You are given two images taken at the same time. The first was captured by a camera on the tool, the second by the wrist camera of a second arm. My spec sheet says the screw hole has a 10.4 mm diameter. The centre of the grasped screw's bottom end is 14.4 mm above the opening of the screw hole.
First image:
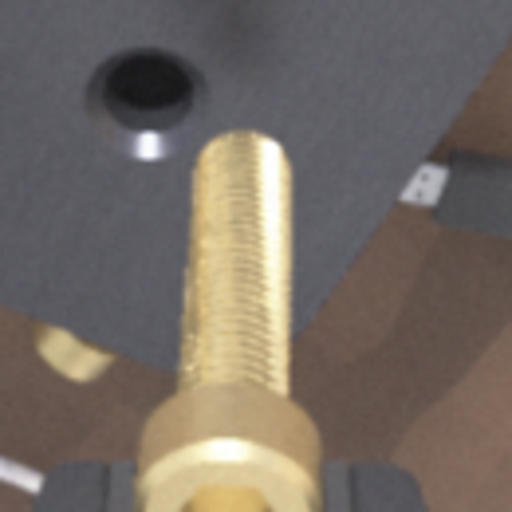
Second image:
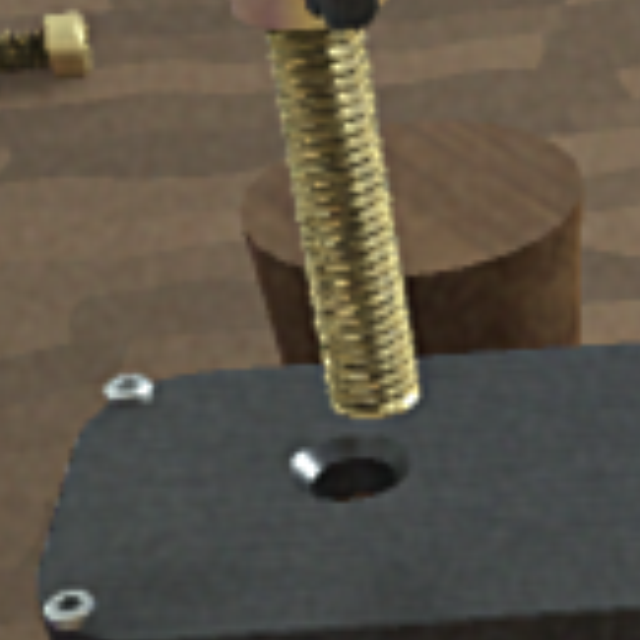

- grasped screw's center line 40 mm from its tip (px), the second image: [318, 51]
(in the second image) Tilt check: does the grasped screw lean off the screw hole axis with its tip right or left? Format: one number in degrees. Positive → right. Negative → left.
1
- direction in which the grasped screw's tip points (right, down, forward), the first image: [0.04, -0.60, 0.80]
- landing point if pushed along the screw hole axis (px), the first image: [242, 101]
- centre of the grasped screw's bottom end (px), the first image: [242, 169]
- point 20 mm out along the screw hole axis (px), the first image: [140, 200]
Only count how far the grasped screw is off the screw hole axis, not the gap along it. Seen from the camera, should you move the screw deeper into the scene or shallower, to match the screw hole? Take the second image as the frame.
Deeper
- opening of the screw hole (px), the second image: [351, 467]
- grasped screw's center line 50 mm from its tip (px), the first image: [228, 490]
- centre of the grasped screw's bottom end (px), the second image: [375, 398]
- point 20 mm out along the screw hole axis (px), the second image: [326, 316]
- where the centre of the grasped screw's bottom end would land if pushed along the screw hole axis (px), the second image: [391, 507]
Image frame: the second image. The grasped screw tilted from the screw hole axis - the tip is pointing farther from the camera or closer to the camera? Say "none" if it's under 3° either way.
none
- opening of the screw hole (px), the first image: [147, 103]
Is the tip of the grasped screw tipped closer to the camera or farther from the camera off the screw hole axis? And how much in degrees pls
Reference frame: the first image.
0°
